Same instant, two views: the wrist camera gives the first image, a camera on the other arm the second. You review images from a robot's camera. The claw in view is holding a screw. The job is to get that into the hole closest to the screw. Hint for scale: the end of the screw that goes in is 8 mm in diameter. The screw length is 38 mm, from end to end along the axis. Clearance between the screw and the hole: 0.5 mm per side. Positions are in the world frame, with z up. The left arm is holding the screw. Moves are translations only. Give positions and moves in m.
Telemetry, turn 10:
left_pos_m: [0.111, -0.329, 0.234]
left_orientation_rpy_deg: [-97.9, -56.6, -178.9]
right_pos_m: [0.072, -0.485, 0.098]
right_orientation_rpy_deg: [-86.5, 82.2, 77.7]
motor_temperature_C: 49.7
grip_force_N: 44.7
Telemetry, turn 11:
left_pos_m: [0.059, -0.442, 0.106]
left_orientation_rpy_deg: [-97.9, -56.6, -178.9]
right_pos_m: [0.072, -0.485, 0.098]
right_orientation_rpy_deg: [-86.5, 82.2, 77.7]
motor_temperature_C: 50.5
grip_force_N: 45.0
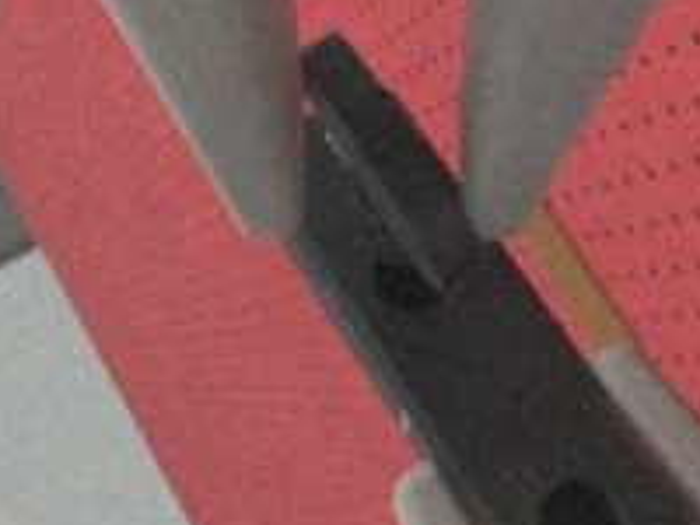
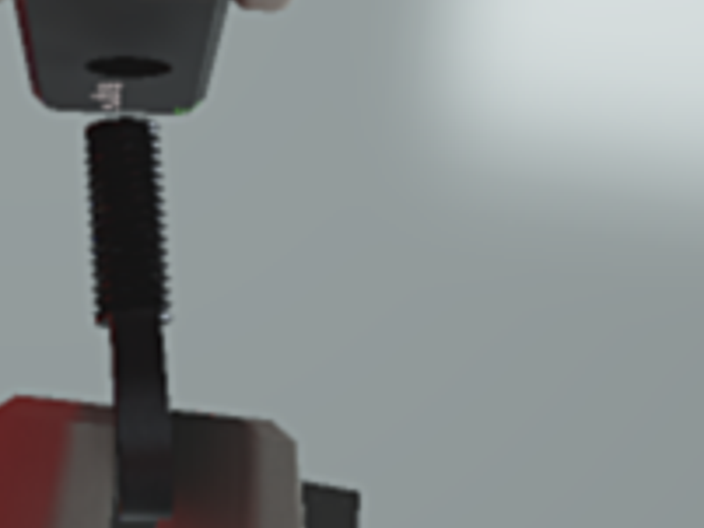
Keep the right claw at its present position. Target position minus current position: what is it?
[0.000, 0.000, 0.000]
